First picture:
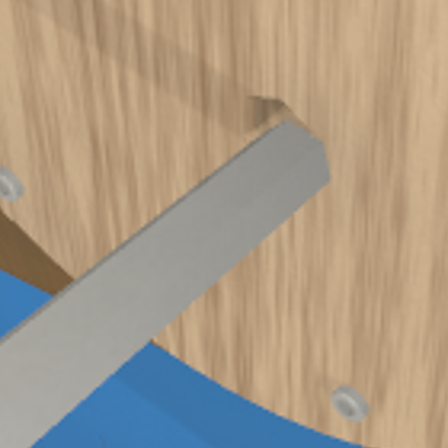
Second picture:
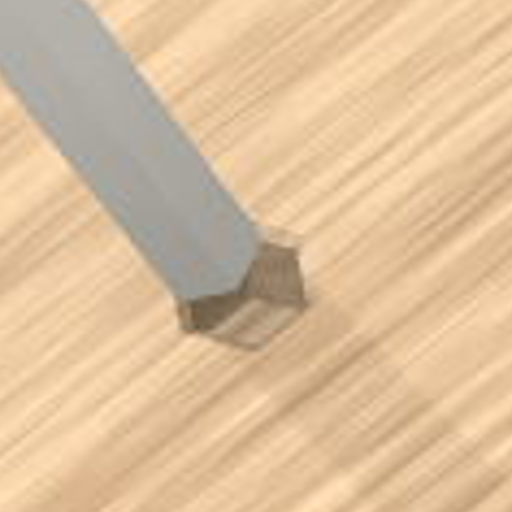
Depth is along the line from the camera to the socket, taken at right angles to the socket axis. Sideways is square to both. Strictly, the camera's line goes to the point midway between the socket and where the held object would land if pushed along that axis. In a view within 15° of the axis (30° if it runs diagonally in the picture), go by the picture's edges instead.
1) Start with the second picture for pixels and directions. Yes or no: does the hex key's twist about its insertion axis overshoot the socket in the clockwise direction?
No
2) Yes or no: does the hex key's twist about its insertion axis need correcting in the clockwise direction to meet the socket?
Yes
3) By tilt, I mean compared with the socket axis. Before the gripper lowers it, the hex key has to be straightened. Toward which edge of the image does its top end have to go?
Right
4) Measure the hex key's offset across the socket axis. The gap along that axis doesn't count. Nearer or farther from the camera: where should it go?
nearer
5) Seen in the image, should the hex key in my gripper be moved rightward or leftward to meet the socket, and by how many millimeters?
Rightward, 1.6 mm
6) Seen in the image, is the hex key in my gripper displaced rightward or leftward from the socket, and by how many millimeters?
Leftward, 1.6 mm
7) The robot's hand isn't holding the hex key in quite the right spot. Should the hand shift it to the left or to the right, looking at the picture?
It should shift it to the right.
